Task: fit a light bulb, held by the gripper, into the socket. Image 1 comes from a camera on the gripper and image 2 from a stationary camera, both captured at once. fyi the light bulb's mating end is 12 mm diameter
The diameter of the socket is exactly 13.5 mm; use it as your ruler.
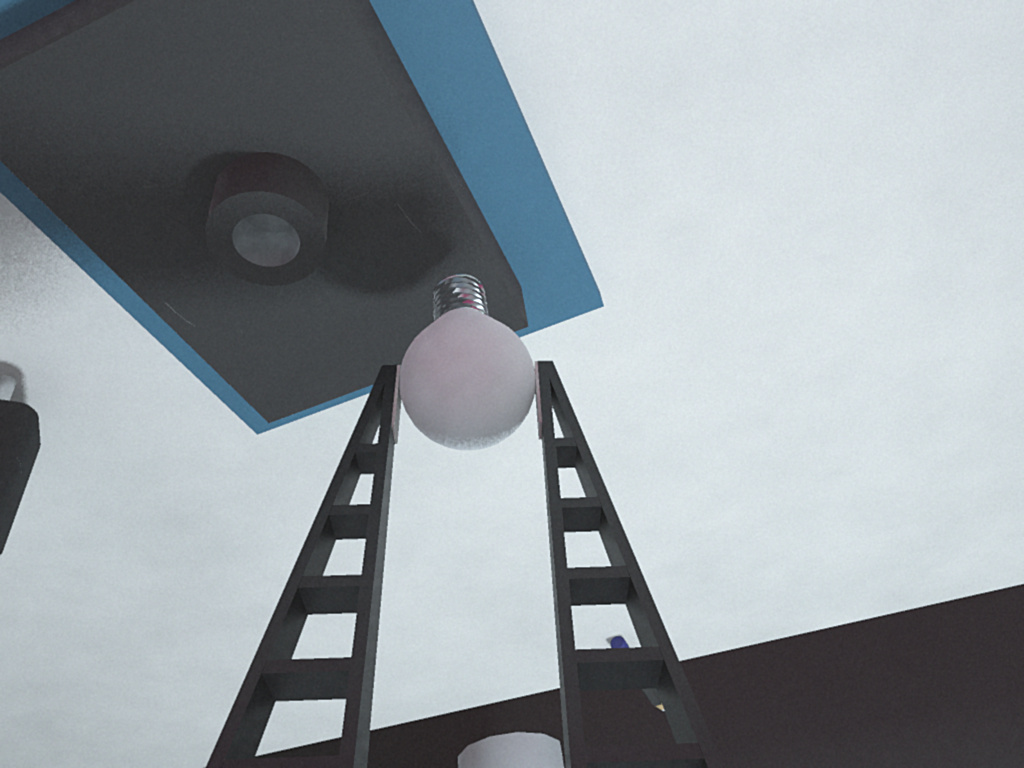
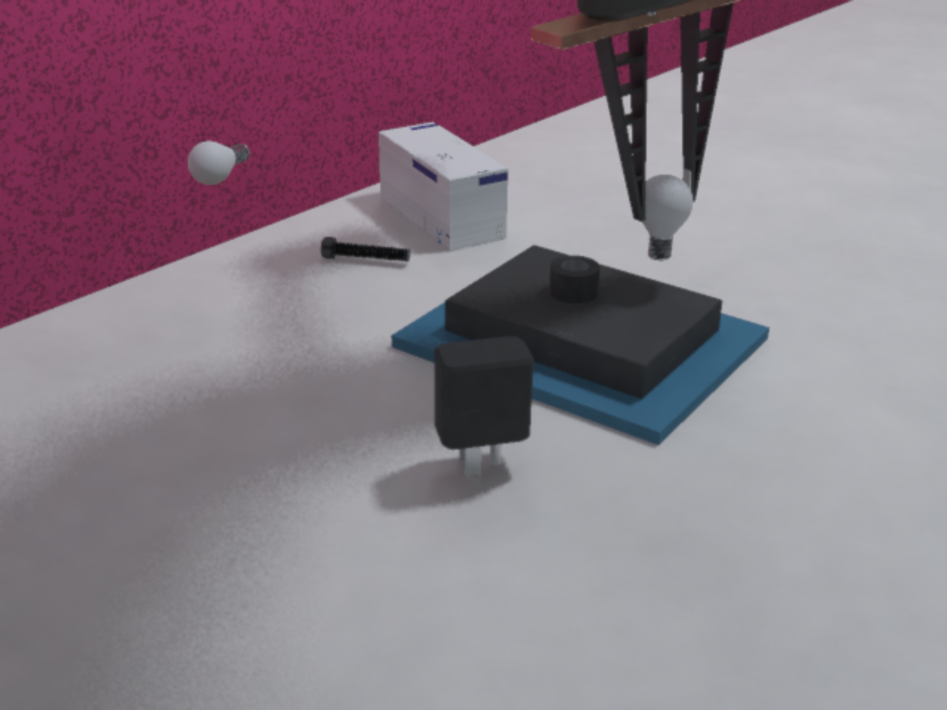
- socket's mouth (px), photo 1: (266, 240)
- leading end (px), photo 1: (458, 293)
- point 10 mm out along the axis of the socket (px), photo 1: (261, 271)
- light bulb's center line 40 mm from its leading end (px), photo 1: (472, 428)
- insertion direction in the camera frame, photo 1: [-0.11, -0.73, 0.68]
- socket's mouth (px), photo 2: (575, 265)
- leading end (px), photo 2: (659, 256)
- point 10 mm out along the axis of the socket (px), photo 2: (576, 246)
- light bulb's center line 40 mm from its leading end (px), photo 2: (665, 178)
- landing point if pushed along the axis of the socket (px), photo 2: (659, 259)
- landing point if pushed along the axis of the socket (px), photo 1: (458, 287)
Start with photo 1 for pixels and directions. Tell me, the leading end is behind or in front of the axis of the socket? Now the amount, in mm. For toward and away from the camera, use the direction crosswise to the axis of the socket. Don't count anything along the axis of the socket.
behind, 10.7 mm
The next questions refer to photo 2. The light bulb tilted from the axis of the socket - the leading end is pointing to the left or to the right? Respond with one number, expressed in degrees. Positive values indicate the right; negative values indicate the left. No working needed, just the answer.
+1
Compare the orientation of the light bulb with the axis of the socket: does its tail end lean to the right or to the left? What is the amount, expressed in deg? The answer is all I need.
left, 1 degree
